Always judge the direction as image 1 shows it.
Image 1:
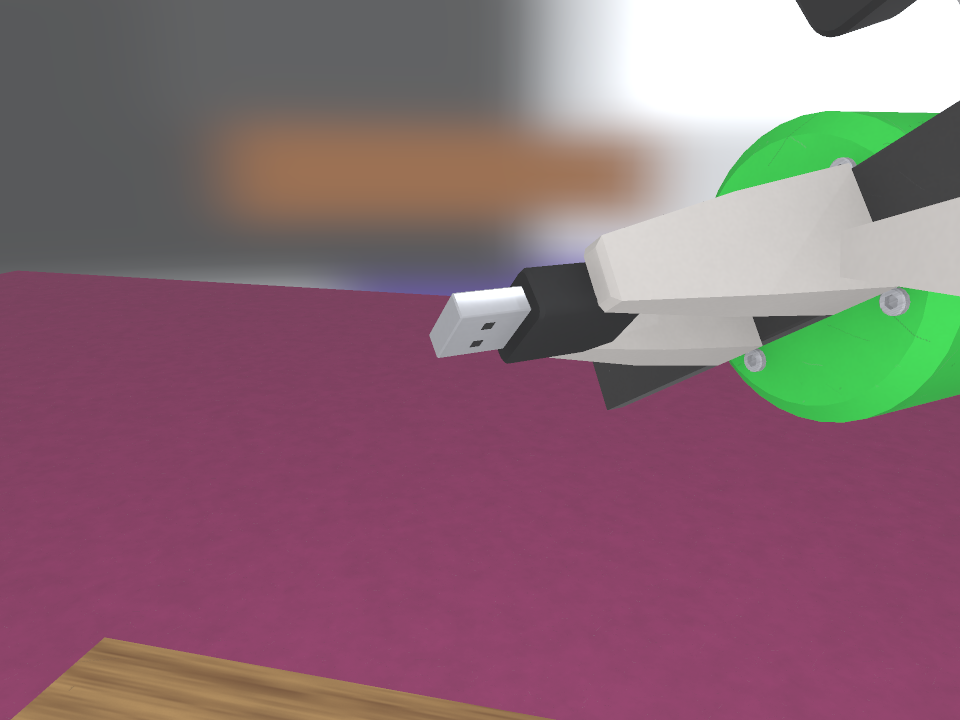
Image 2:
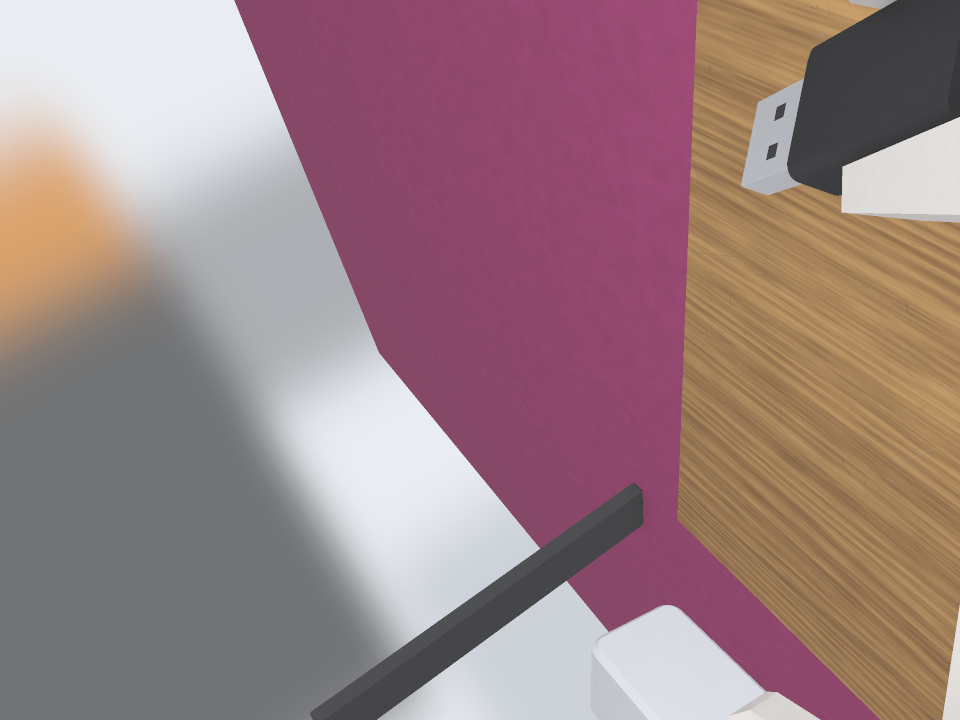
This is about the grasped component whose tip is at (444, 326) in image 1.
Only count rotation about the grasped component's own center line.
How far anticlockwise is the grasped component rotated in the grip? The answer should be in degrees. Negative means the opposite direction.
12
